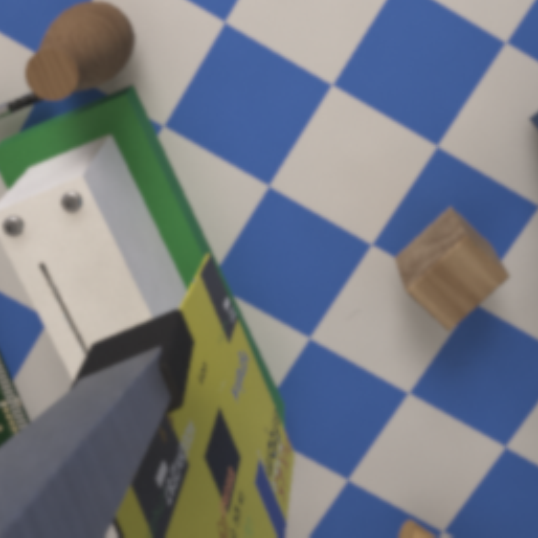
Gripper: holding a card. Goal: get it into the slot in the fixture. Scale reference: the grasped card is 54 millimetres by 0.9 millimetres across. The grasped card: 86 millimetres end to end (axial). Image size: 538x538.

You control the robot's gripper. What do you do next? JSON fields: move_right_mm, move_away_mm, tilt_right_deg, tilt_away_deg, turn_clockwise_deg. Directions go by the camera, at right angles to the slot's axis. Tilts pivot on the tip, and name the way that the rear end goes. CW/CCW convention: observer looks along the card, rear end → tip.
{"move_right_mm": -42.6, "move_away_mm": 24.4, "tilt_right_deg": 7, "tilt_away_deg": 5, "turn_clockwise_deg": 0}
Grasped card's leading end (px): x=251, y=354
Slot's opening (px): x=83, y=348
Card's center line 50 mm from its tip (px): x=216, y=485
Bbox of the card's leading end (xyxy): [209, 257, 292, 450]
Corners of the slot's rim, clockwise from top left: x=39, y=268, x=44, y=266, x=126, y=426, x=122, y=428
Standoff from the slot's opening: 22.6 mm
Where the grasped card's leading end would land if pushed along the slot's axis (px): x=253, y=306
